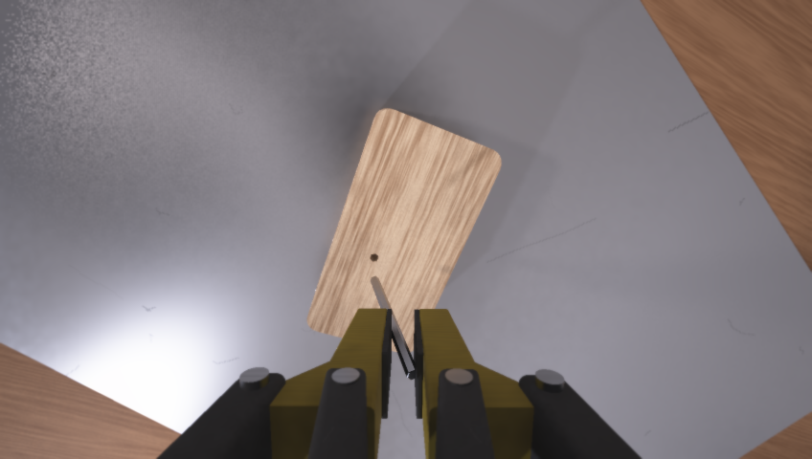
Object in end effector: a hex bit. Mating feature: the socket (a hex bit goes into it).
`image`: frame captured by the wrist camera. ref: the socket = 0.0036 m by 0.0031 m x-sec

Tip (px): (374, 279)
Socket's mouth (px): (374, 257)
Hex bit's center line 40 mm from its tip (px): (406, 358)
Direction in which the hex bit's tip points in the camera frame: [-0.28, -0.37, 0.89]
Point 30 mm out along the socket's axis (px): (374, 297)
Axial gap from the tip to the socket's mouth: 18.5 mm
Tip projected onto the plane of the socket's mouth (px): (374, 257)
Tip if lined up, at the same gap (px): (374, 279)
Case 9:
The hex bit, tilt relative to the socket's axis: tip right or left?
Left
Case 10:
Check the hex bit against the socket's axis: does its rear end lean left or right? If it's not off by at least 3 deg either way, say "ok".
Right
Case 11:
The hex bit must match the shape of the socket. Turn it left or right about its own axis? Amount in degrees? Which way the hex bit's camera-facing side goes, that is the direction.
Hard to tell from this view: probably between 12 deg left and 21 deg right. I'd look again from closer, or from another side.
